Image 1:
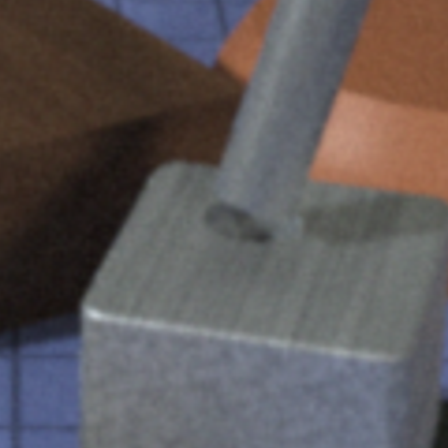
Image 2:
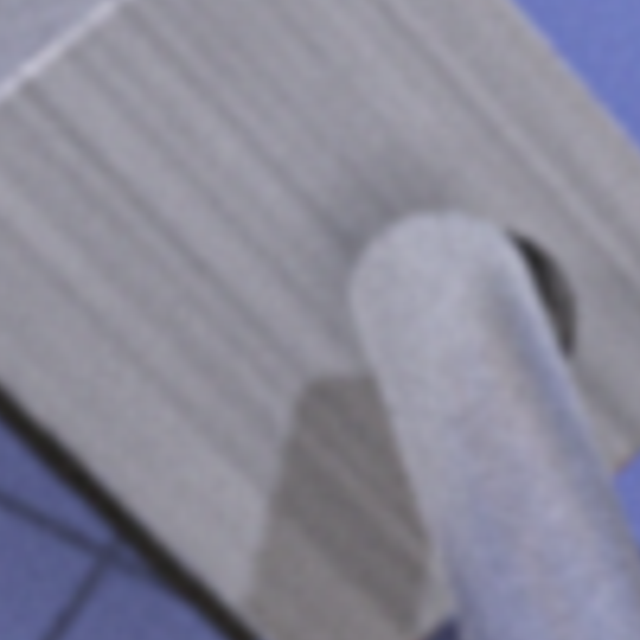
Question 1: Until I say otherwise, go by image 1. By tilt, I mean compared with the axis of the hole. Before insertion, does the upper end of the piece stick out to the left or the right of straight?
right
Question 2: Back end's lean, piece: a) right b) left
a
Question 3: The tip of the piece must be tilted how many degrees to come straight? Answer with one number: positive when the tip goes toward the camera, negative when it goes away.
-9°
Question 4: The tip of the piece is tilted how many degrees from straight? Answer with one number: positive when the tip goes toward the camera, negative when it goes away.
+9°
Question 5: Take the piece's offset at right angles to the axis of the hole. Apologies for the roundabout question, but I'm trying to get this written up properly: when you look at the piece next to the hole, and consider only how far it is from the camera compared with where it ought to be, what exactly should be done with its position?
Move it farther from the camera
